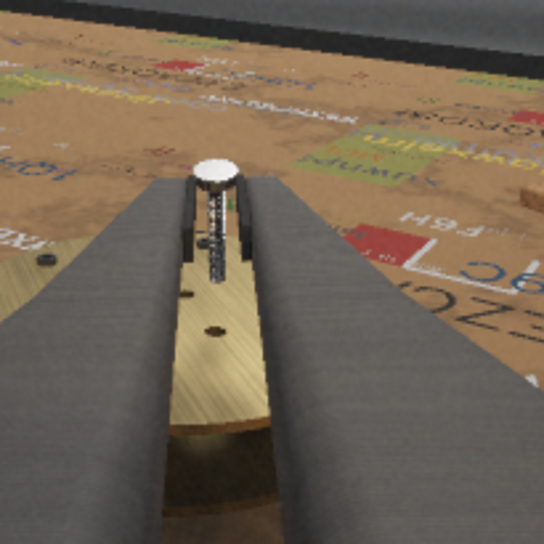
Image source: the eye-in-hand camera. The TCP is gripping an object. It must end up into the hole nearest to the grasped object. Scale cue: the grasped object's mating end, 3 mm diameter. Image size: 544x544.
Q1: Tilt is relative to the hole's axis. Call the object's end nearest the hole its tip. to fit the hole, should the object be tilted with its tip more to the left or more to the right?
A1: left

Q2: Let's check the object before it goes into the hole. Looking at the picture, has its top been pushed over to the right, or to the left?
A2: Left

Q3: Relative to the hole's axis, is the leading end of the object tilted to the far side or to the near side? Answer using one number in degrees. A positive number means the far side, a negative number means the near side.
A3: 13
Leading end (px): [217, 278]
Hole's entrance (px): [215, 331]
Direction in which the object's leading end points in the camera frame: [0.02, 0.88, 0.48]
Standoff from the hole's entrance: 9.0 mm
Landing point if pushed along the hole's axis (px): [215, 326]
